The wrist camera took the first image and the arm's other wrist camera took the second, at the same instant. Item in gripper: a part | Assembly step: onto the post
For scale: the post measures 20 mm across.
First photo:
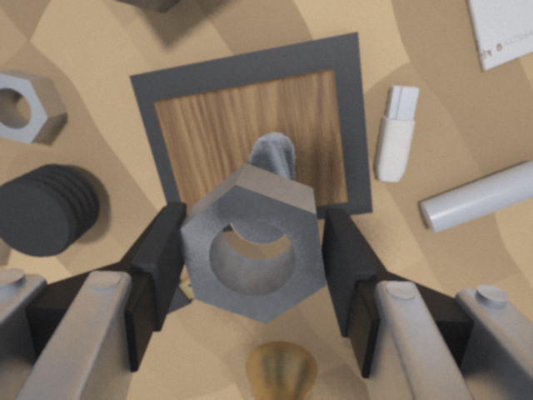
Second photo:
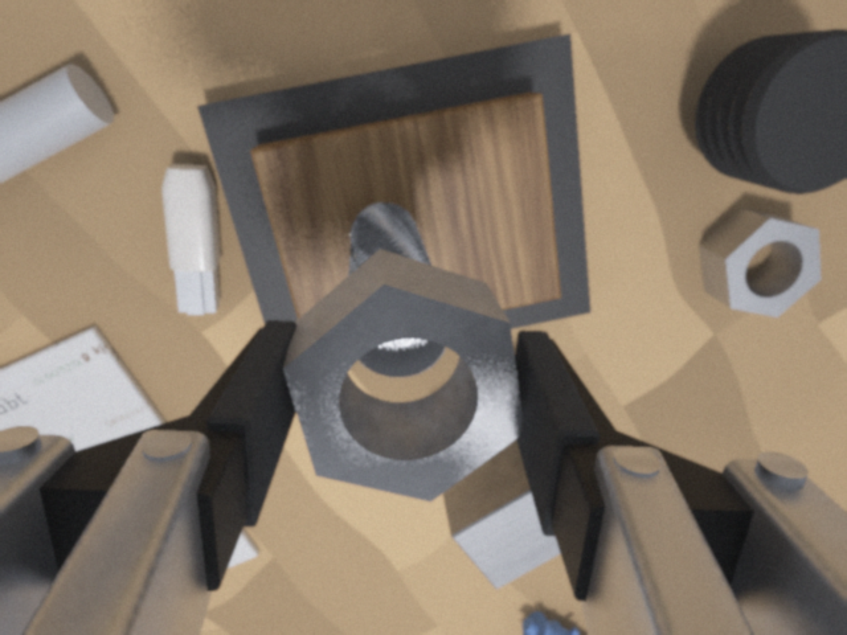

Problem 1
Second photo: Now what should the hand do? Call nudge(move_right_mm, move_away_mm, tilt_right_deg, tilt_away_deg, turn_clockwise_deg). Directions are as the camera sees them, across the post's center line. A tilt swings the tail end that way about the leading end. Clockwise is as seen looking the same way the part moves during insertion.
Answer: nudge(0.0, -0.1, 0, 0, 0)
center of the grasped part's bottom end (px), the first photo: [258, 227]
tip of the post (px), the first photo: [260, 216]
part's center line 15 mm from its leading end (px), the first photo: [252, 255]
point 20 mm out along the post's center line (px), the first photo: [253, 250]
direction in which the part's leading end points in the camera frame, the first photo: [0.07, -0.36, 0.93]
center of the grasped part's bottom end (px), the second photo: [401, 350]
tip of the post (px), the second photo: [399, 333]
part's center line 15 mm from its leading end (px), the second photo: [408, 395]
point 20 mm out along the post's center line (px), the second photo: [407, 386]
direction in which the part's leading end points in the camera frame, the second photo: [-0.10, -0.38, 0.92]
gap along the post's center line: 7 mm
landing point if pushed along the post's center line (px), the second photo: [399, 333]
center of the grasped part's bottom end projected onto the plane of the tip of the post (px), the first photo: [260, 216]
